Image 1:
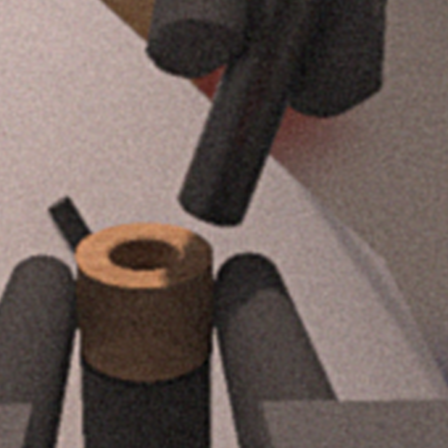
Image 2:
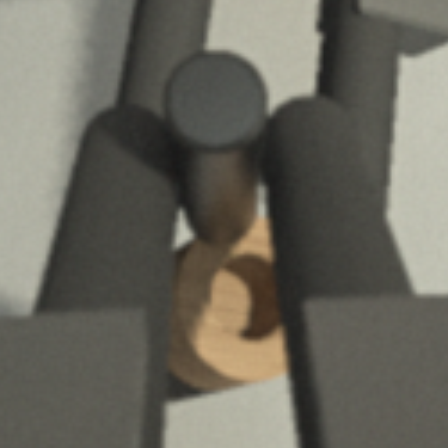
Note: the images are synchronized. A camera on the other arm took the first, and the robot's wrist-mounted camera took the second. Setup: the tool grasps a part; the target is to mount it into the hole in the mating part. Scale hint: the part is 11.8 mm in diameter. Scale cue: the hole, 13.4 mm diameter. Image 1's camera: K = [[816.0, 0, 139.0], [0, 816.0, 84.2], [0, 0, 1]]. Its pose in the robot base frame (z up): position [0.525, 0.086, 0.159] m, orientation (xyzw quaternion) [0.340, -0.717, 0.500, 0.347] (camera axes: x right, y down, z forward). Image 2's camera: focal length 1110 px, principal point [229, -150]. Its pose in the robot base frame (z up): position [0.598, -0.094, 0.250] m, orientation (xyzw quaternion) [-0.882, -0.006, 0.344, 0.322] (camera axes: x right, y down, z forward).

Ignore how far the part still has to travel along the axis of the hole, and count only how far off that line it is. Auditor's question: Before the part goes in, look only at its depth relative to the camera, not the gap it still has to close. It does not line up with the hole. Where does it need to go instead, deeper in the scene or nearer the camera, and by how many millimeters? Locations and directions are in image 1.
Deeper in the scene, 9 mm
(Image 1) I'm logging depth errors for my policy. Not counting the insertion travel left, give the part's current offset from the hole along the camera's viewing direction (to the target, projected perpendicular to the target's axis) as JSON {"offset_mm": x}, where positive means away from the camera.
{"offset_mm": -9}
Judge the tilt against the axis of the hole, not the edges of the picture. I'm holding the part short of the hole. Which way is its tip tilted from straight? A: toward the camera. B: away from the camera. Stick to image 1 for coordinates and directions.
A
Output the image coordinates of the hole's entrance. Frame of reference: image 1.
[144, 252]
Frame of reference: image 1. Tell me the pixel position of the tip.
[208, 213]
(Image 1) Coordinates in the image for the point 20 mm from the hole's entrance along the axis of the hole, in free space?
[143, 149]
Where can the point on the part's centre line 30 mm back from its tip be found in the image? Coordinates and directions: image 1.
[271, 46]
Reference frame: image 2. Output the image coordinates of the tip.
[220, 208]
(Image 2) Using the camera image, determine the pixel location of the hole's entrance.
[252, 295]
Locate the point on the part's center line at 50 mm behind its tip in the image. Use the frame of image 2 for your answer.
[216, 120]
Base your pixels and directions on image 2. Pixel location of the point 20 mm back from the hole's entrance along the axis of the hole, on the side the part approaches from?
[299, 275]
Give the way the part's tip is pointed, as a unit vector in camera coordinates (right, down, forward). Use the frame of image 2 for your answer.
[0.00, 0.49, 0.87]
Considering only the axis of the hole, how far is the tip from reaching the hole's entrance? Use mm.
12 mm
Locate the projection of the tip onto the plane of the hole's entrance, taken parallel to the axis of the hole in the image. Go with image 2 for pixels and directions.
[196, 223]
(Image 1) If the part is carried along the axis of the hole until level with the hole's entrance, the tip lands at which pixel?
[207, 277]
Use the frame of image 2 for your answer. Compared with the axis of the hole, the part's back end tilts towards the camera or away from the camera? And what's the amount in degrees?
towards, 18.2°
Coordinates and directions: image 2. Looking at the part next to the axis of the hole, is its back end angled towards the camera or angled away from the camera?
towards
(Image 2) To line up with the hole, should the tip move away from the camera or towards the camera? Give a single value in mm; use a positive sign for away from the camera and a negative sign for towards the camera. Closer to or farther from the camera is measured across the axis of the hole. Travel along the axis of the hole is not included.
3
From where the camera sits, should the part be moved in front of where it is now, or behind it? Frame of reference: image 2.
behind
